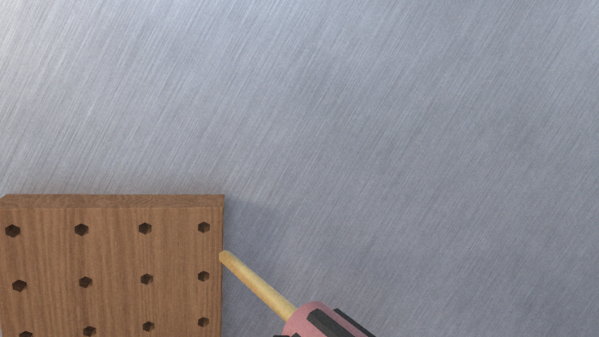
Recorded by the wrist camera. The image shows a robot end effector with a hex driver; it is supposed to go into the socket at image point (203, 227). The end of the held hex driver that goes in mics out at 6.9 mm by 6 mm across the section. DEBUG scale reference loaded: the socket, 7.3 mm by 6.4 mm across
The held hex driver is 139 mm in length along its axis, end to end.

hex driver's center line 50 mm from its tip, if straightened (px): (221, 310)
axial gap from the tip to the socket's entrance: 14.0 mm
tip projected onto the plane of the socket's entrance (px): (224, 243)
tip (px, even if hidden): (223, 255)
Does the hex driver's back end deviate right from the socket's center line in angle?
yes
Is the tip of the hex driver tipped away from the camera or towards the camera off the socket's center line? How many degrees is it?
away, 6°
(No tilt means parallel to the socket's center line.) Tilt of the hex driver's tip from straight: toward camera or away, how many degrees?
Away, 6°
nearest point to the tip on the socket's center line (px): (202, 238)
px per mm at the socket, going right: 1.9
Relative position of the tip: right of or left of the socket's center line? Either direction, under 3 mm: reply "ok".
right
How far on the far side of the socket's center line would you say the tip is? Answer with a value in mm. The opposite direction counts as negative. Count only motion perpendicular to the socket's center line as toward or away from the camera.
9.6
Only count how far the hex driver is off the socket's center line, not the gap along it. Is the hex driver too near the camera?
No
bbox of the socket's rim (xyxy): [197, 221, 209, 233]
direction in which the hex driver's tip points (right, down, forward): [-0.63, -0.19, 0.75]
